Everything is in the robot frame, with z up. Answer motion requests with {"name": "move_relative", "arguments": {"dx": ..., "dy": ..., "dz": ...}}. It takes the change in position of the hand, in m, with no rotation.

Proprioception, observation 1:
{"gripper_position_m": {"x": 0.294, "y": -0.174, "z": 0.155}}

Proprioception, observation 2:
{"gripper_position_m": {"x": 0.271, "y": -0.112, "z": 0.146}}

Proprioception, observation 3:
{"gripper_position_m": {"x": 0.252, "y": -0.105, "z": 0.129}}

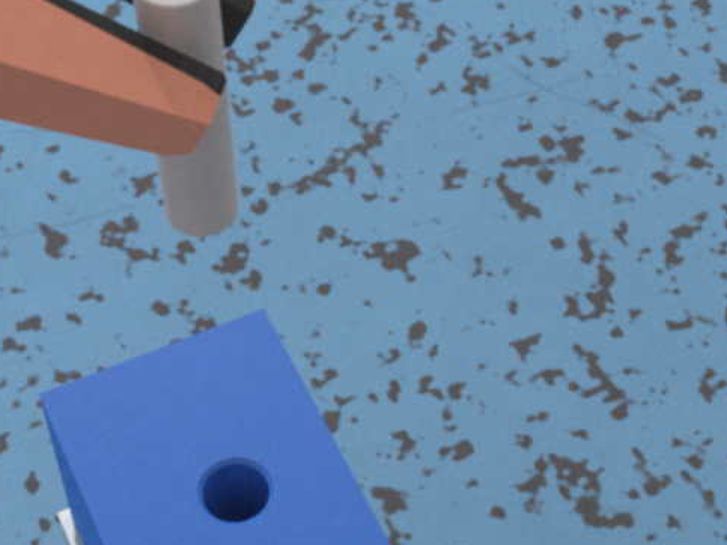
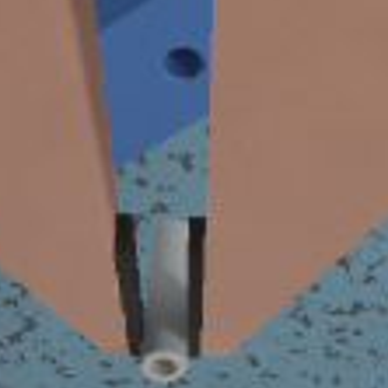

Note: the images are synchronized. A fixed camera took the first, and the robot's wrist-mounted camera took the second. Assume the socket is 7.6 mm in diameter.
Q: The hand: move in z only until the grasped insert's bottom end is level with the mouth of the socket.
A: {"name": "move_relative", "arguments": {"dx": 0.000, "dy": 0.000, "dz": -0.051}}
